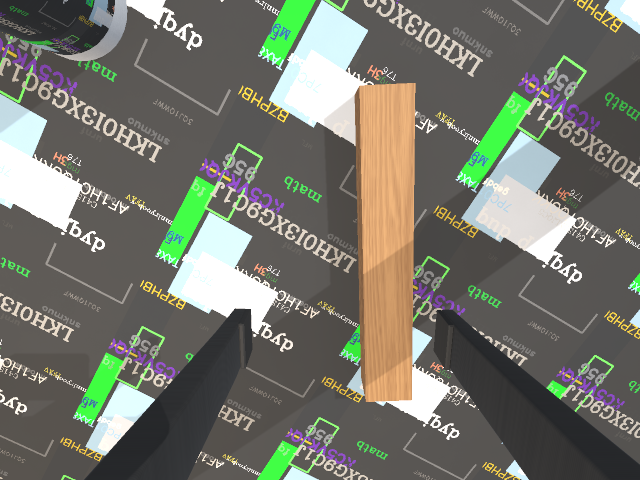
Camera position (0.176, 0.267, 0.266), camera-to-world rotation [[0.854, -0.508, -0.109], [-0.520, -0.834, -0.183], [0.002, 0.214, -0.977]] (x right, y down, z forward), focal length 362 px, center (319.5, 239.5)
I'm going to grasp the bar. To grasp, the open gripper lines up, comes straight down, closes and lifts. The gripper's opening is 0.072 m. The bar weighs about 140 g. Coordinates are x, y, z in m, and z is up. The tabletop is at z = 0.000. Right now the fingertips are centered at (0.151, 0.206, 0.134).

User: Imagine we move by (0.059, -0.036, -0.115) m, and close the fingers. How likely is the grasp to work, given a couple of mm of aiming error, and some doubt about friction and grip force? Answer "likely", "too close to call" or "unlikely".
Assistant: unlikely

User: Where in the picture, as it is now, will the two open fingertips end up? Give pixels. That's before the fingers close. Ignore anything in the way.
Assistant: (380, 255) and (482, 256)
